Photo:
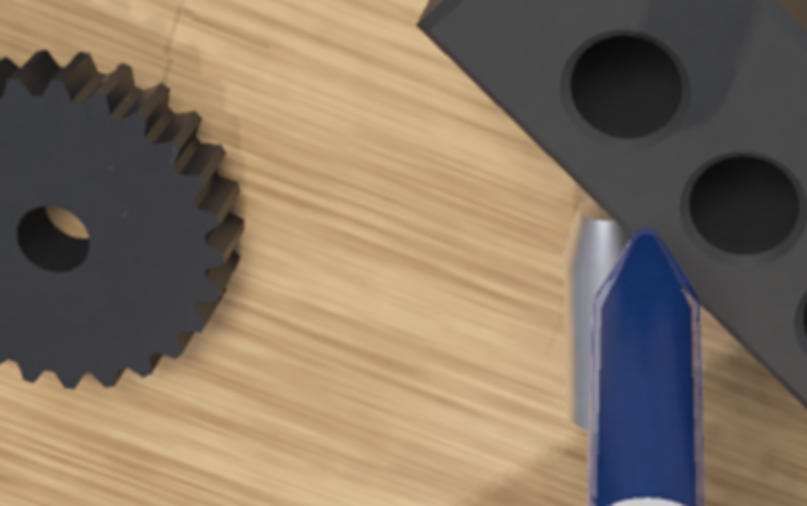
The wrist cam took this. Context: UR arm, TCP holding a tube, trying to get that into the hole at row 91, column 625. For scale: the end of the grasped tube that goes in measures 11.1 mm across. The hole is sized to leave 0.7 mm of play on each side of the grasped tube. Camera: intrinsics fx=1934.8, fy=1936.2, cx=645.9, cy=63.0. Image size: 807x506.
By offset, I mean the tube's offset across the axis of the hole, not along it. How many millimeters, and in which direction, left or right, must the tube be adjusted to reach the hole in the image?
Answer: 5.5 mm, left
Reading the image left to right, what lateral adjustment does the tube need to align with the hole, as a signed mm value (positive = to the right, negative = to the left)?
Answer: -5.5 mm
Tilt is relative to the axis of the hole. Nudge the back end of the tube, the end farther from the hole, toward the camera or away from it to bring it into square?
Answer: Toward the camera
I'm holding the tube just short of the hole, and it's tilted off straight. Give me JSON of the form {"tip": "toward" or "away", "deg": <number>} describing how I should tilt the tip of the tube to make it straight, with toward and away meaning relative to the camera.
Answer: {"tip": "away", "deg": 18}
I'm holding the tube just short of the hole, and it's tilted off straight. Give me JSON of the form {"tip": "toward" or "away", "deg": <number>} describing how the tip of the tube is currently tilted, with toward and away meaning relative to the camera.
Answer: {"tip": "toward", "deg": 18}
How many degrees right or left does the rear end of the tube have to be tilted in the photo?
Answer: 8° left.
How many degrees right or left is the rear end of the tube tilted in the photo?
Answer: 8° right.
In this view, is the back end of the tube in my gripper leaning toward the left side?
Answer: No
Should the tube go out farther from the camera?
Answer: No
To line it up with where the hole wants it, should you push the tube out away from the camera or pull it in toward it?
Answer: Pull in
